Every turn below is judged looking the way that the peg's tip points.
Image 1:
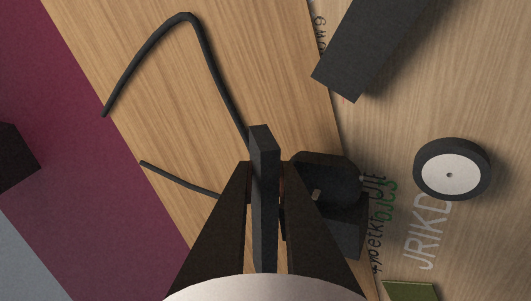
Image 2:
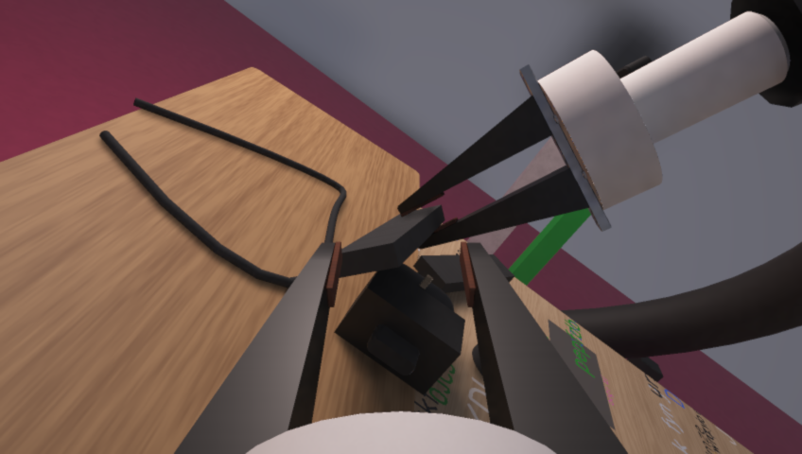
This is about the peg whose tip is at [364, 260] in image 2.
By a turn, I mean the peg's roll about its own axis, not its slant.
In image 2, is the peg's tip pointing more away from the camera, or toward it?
toward
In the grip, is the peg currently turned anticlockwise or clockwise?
anticlockwise
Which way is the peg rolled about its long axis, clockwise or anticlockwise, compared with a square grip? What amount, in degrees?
14.6 degrees anticlockwise
